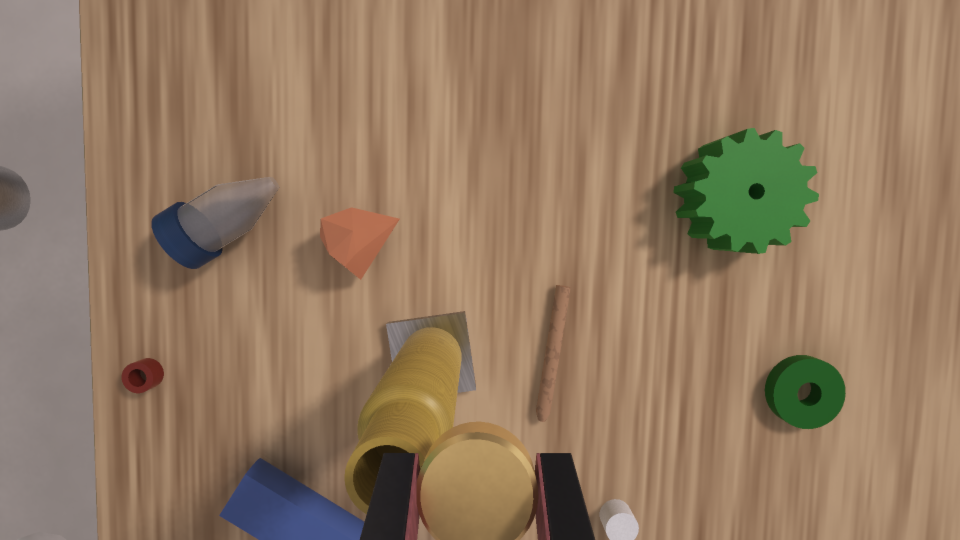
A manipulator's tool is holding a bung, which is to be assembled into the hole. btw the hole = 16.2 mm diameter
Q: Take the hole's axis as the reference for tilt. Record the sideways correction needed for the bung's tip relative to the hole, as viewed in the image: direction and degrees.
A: Left, 3°
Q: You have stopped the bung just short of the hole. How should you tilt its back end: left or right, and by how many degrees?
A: Right, 3°
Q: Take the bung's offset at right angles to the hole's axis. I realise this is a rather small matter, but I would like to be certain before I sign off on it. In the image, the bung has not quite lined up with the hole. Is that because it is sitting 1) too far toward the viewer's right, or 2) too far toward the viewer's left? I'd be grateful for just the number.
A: 1
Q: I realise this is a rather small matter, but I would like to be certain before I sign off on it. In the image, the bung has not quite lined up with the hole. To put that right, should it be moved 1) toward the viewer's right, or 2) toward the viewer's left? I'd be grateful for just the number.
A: 2
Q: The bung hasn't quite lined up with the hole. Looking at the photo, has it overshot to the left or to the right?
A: It has overshot to the right.
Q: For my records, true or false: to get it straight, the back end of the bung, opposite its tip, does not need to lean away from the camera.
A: False
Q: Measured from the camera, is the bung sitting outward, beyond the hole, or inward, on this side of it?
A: Inward
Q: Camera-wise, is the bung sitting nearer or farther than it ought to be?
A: nearer
